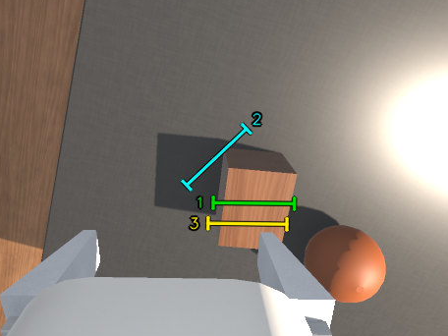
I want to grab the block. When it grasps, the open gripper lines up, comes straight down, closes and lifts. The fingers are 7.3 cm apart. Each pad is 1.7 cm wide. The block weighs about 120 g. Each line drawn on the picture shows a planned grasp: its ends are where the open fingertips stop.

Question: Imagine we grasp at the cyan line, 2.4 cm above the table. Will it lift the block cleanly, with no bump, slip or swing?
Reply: No
